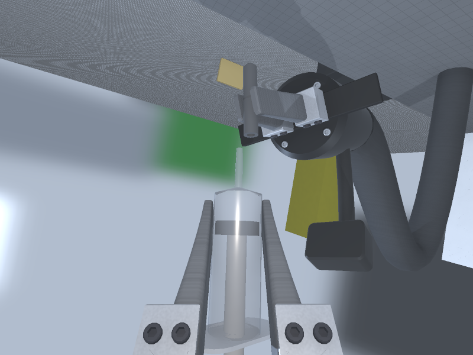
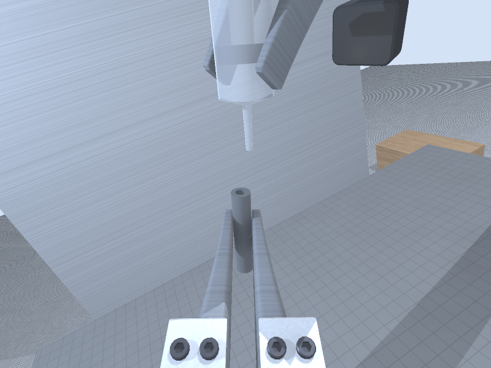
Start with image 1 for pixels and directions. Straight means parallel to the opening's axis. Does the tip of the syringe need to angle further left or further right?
Further left

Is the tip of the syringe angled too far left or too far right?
Too far right

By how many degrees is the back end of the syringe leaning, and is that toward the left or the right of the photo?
2°, toward the left.

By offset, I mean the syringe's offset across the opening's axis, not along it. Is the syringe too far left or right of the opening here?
left

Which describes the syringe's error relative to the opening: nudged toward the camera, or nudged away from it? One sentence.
It's nudged toward the camera.

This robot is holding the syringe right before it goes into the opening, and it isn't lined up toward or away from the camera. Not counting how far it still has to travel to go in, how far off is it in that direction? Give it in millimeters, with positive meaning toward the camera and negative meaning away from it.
+14.6 mm

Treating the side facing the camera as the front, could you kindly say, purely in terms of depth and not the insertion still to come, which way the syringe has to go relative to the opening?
Toward the back
